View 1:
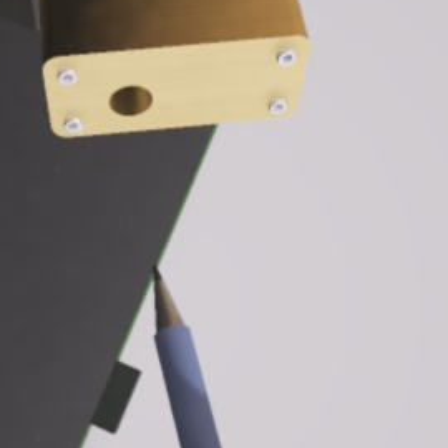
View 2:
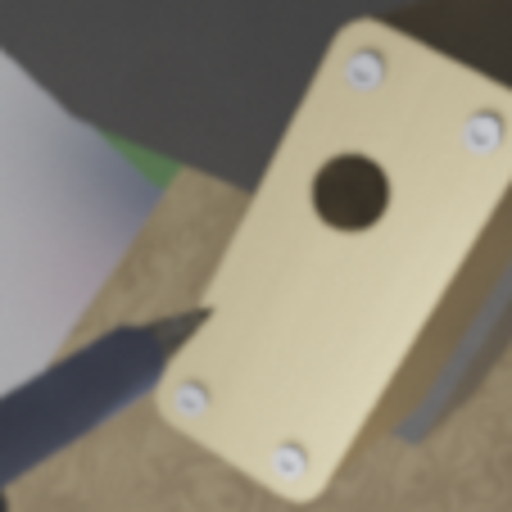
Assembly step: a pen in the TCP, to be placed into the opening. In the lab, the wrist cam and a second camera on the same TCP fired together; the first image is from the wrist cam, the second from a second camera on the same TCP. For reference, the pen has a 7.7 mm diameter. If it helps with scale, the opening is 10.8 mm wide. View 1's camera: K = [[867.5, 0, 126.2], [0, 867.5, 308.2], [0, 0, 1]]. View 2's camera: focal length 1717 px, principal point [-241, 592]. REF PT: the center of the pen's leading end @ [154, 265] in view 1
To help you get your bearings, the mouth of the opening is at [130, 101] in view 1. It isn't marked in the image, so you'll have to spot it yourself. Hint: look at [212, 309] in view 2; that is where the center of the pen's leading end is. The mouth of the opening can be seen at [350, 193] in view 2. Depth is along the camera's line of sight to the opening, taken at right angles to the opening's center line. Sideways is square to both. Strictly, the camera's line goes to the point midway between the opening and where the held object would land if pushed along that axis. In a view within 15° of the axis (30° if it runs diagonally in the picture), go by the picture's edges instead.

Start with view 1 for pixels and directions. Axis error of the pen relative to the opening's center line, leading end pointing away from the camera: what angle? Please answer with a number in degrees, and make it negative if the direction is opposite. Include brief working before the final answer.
If it were straight, the pen would be seen about 58° from end-on
It's seen about 61° from end-on
Its back end leans 61 - 58 = 3° further from the camera, so its leading end points nearer to the camera
Answer: -3
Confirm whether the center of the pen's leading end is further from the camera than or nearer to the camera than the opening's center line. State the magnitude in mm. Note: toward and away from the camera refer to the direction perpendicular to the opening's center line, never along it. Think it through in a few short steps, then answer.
View 1: leading end at [154, 265], opening at [130, 101]
View 2: leading end at [212, 309], opening at [350, 193]
Let g be the gap along the axis, d the offset away from view 1's camera, and s the offset to the right in view 1
s ≈ 0.6 mm
In view 1 it looks 34.3 mm out along the axis: 0.74 g + 0.67 d = 34.3
In view 2 it looks 3.9 mm across the axis (down is positive): -0.8 d + 0.59 s = 3.9
Solving: g = 50.4 mm, d = -4.4 mm
Answer: Nearer, 4.4 mm
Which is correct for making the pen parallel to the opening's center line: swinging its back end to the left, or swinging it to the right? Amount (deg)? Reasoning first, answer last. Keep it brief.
Leading end at [154, 265]
30 mm back along its center line: [187, 395]
If it were straight, that would be at [171, 395]
The difference has a component of 16.3 px to the right
At about 5.11 px/mm, that's 16.3 / 5.11 = 3.2 mm
Its back end leans asin(3.2 / 30) = 6° that way, so its leading end points to the left
Answer: Left, 6°
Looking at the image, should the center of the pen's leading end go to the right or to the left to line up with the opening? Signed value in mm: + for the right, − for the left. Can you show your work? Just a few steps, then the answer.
Leading end at [154, 265], opening at [130, 101]
Gap along the axis ≈ 50.4 mm
Pushed straight in, it lands at [131, 88]
Its miss has a component of 2.6 px to the right
Scale that way ≈ 4.13 px/mm
Offset = 2.6 / 4.13 = 0.6 mm
Answer: -0.6
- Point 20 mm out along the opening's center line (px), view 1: [139, 165]
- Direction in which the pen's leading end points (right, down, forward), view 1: [-0.20, -0.87, 0.44]
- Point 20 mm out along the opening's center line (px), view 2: [289, 226]
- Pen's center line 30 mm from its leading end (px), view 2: [58, 406]
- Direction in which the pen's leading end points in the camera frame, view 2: [0.67, -0.42, 0.61]
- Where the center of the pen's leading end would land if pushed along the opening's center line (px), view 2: [378, 211]
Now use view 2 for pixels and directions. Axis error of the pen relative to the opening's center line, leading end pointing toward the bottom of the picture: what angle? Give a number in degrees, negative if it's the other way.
-1
